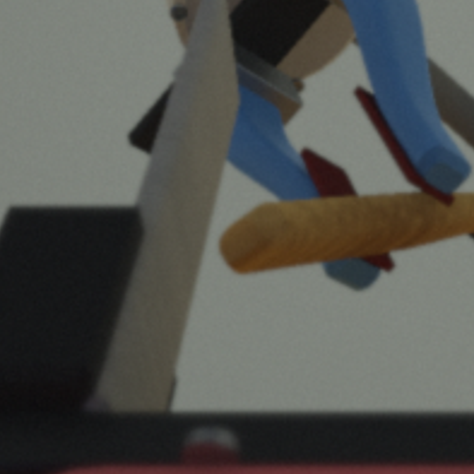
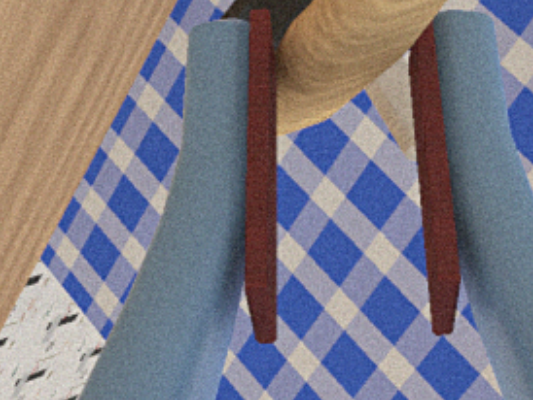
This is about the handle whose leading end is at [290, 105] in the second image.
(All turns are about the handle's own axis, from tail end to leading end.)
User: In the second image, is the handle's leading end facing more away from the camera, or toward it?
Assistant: away
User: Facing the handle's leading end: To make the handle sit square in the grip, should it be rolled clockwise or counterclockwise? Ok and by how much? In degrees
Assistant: counterclockwise, 18 deg
